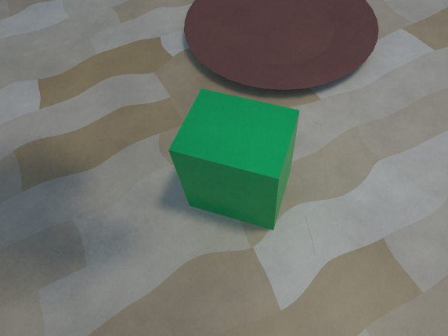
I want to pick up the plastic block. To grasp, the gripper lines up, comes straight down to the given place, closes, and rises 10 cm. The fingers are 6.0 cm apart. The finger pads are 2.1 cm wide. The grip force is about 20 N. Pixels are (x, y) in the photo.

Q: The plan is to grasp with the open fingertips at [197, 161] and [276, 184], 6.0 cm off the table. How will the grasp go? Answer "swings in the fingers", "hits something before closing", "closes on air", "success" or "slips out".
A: hits something before closing
